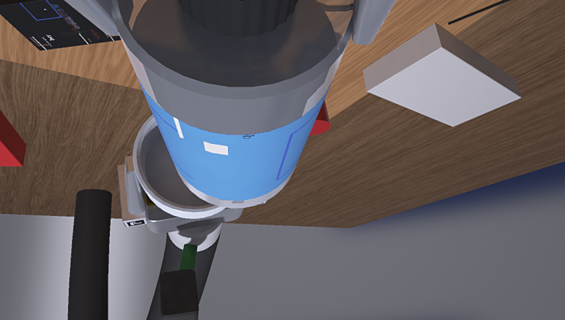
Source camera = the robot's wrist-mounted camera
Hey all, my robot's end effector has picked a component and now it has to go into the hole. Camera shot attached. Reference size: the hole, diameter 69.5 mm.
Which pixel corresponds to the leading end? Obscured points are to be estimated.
[236, 149]
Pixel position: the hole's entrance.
[195, 153]
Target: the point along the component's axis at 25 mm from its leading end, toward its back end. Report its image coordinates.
[236, 128]
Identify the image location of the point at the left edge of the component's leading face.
[178, 148]
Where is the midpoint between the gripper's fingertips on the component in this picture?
[238, 22]
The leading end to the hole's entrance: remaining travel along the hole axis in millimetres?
Unclear at this size: probably 50 to 78 mm. A closer look would settle it.
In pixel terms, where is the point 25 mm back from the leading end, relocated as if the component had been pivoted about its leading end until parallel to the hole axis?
[243, 134]
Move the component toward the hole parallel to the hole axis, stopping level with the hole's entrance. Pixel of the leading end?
[225, 175]
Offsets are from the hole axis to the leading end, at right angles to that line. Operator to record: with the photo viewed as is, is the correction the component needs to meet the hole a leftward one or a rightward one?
Leftward
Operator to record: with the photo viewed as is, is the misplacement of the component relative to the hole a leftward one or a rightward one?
Rightward
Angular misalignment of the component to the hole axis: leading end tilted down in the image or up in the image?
Down
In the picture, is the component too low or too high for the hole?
It's too low in the picture.
